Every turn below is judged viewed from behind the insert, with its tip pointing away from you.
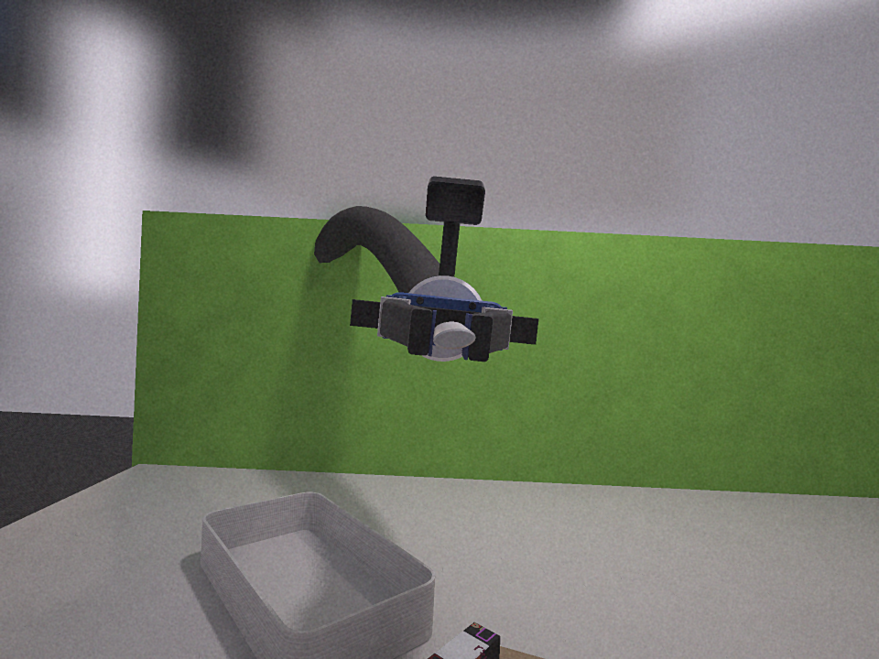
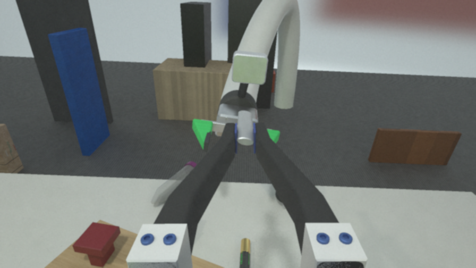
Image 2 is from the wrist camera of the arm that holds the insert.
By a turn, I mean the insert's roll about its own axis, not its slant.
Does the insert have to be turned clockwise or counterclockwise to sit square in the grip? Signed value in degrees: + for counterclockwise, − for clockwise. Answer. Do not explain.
11
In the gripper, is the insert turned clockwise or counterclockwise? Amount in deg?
11° clockwise
